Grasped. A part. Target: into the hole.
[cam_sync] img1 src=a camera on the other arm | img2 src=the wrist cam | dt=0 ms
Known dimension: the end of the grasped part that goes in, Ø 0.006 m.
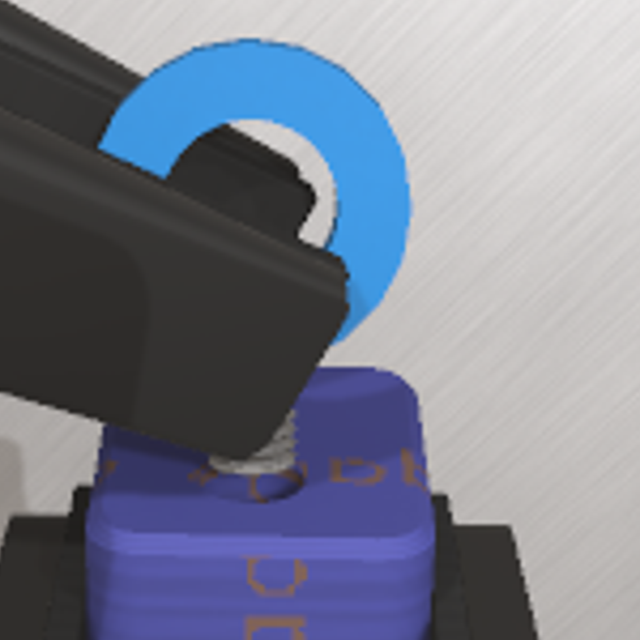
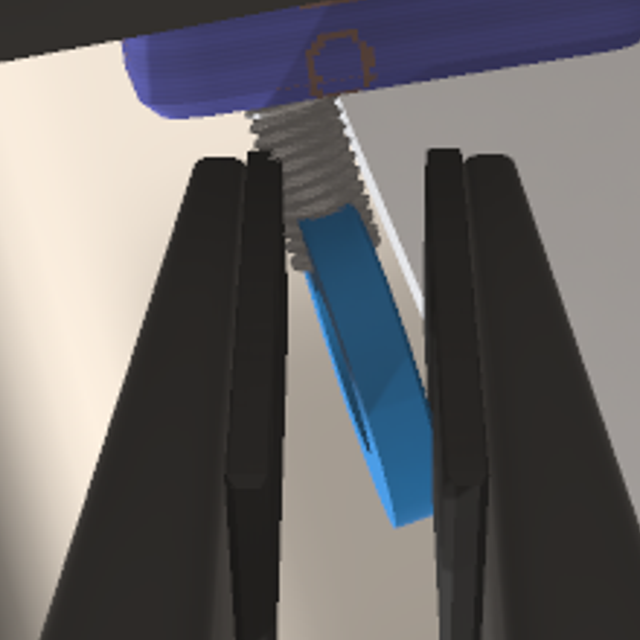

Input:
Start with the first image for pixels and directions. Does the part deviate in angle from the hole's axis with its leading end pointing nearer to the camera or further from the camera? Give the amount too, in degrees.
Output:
9 degrees nearer
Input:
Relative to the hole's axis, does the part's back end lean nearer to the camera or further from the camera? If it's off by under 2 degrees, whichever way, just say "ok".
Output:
Further
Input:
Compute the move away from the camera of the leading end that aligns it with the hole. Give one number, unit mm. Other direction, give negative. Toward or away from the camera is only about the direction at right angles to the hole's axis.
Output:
0
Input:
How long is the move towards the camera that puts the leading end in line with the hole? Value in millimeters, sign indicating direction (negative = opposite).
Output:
0
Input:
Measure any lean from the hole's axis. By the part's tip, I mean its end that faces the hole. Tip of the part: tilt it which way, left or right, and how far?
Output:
2° to the left
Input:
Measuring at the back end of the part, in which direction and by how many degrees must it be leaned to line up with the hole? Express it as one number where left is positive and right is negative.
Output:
-2°
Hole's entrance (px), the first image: (251, 479)
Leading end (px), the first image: (251, 463)
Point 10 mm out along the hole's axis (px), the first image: (254, 339)
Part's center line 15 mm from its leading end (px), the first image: (249, 237)
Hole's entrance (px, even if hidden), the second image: (287, 77)
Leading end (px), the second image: (288, 97)
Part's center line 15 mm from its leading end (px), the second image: (359, 326)
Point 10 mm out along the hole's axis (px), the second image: (310, 236)
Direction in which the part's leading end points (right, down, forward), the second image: [-0.29, -0.95, -0.11]
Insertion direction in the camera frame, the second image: [-0.13, -0.98, -0.12]
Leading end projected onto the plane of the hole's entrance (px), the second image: (285, 77)
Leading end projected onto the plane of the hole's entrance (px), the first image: (251, 480)
